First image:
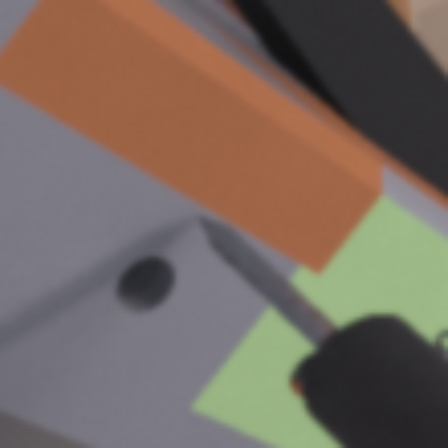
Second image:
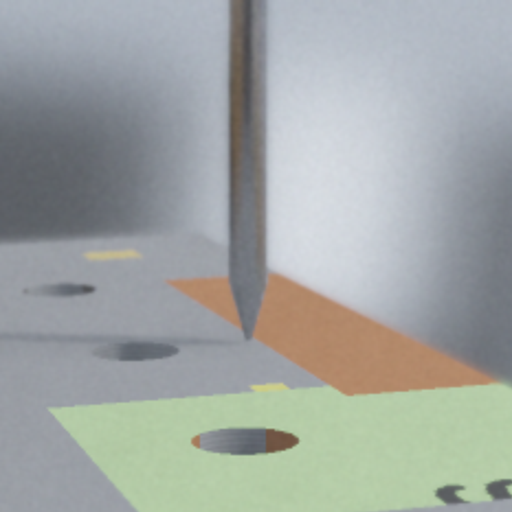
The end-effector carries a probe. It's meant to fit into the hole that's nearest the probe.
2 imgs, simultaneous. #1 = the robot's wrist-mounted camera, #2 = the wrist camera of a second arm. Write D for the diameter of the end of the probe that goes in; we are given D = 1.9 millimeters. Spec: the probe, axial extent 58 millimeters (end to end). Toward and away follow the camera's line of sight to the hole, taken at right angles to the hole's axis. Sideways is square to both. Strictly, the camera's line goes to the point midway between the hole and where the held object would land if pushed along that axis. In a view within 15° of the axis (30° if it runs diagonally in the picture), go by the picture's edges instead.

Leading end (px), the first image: (200, 216)
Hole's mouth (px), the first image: (146, 285)
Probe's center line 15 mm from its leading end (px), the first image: (329, 340)
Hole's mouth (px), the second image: (135, 351)
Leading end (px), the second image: (248, 340)
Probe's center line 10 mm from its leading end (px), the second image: (247, 131)
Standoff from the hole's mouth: 0.2 mm
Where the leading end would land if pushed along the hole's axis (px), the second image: (248, 343)
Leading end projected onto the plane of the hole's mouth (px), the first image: (199, 215)
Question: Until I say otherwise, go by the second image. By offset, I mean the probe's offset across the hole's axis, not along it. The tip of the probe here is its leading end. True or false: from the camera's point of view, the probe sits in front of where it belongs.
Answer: False
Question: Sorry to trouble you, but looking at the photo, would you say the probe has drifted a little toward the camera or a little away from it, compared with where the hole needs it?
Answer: away
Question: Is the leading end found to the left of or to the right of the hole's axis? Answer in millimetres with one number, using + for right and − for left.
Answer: +5.5
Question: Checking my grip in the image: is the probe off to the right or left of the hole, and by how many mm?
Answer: Right, 5.5 mm
